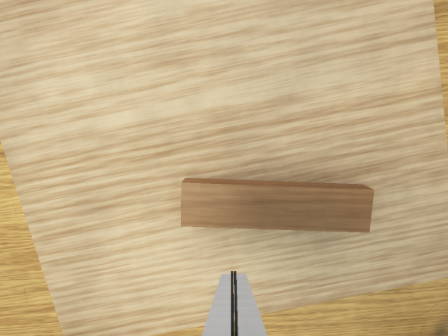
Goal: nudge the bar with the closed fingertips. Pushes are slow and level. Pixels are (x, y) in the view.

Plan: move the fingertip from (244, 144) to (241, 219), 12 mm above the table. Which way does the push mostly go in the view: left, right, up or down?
down

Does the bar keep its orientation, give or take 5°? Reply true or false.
false
